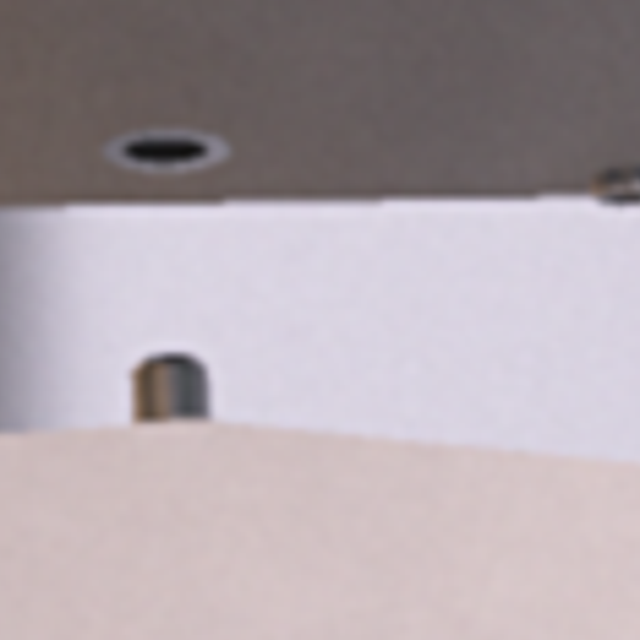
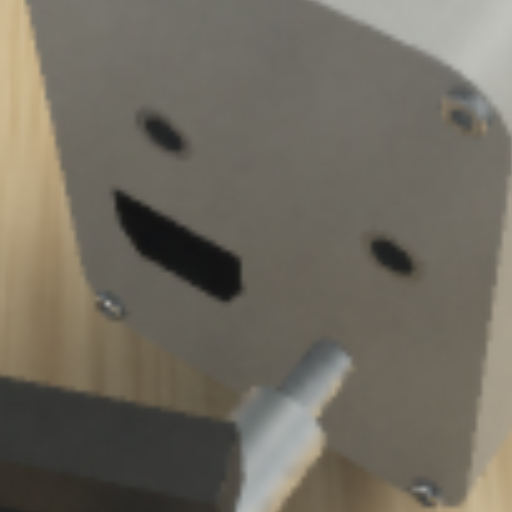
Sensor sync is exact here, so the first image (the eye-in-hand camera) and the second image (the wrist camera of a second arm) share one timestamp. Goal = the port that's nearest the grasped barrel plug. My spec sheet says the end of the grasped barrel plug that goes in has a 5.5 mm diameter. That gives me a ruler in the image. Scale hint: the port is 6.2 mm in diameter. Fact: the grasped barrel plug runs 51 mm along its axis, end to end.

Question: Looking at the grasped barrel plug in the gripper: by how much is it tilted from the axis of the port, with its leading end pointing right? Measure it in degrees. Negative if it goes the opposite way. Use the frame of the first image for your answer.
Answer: -3.1

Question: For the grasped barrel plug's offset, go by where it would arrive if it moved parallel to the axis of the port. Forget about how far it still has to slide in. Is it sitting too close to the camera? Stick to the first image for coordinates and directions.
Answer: No

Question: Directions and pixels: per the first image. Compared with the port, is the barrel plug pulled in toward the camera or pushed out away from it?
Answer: Pushed out
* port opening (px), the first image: (165, 150)
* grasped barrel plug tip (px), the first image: (168, 358)
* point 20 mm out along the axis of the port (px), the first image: (167, 428)
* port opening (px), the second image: (392, 256)
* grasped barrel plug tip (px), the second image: (336, 351)
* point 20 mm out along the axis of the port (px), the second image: (302, 377)
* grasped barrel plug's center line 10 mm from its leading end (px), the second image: (289, 413)
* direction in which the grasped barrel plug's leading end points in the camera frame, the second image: [0.58, -0.63, 0.52]
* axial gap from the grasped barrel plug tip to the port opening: 14.9 mm
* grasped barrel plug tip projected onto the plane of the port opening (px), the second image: (402, 262)
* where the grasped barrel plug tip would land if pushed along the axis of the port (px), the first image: (166, 156)
